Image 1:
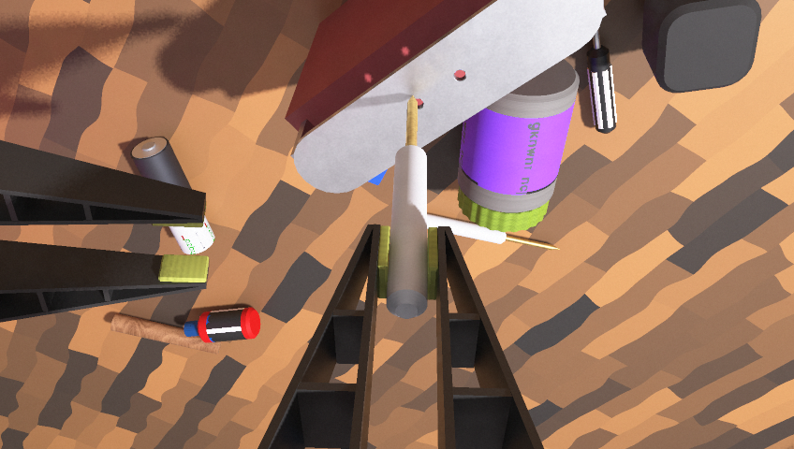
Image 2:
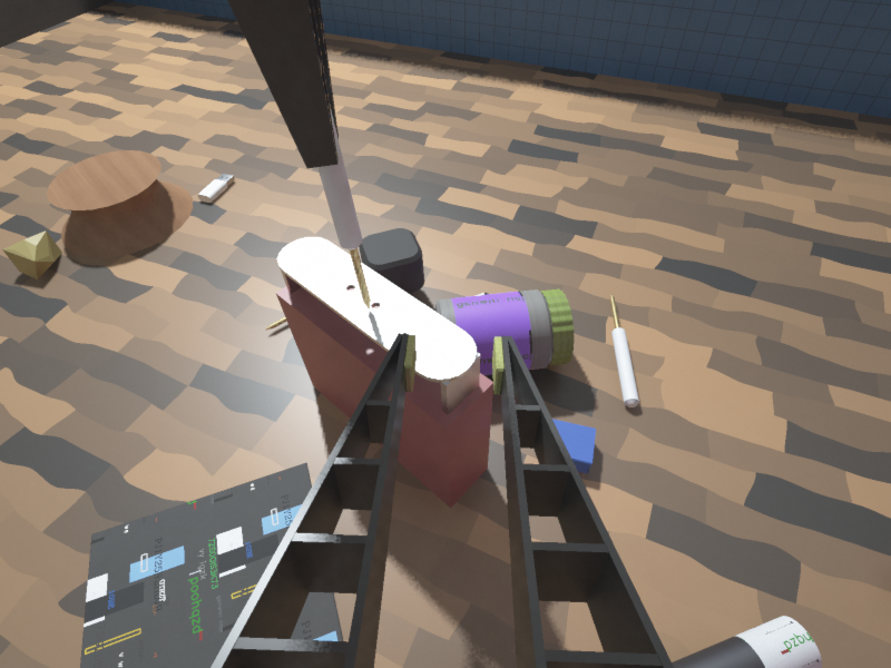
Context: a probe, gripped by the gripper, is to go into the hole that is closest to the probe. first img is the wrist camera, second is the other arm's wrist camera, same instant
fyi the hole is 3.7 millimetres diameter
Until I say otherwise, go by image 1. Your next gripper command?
Swing the probe's rear end 2° away from the viewer, pivoting on its leading end. Move the probe 1.8 mm to the right and 2.8 mm away from the viewer. Then slide it straight in.
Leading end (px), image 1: (412, 96)
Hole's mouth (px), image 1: (417, 104)
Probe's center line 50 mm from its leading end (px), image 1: (410, 189)
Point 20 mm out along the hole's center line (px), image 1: (414, 139)
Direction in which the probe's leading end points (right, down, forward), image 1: [0.03, -0.63, 0.77]
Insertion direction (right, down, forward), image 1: [0.07, -0.66, 0.74]
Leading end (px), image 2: (369, 308)
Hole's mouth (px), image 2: (375, 305)
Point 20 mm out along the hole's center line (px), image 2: (368, 270)
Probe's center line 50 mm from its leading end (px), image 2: (342, 208)
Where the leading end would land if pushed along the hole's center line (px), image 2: (369, 309)
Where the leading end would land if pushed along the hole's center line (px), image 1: (412, 95)
